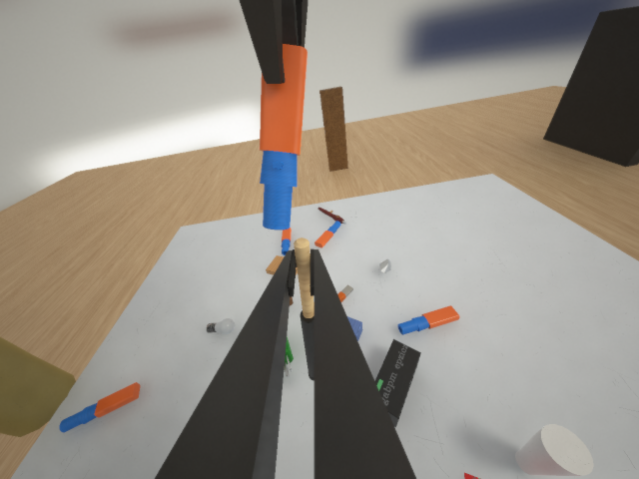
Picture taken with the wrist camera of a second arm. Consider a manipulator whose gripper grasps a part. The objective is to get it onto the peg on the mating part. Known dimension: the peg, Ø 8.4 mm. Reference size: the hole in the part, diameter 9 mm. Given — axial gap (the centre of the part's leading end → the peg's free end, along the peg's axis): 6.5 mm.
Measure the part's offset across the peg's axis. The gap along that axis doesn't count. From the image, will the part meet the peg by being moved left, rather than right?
No
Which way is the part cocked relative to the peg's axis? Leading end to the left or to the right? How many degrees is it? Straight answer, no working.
12° left
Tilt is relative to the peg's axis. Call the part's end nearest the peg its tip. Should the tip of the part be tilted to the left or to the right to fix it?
The tip should be tilted to the right.
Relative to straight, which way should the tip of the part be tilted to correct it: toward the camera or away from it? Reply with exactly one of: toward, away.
away
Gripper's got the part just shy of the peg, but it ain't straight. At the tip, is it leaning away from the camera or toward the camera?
Toward
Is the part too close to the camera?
No.
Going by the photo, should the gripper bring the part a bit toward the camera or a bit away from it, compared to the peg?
A bit toward the camera, 6.4 mm.
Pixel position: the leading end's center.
(276, 226)
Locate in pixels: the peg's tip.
(301, 240)
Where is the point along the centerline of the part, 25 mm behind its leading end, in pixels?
(278, 177)
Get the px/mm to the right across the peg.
1.9
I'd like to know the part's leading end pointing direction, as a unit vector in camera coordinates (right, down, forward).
[-0.10, 0.96, 0.26]
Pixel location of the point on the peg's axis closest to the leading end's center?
(300, 231)
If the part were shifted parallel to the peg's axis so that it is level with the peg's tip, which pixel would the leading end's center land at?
(278, 236)
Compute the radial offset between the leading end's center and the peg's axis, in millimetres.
13.5
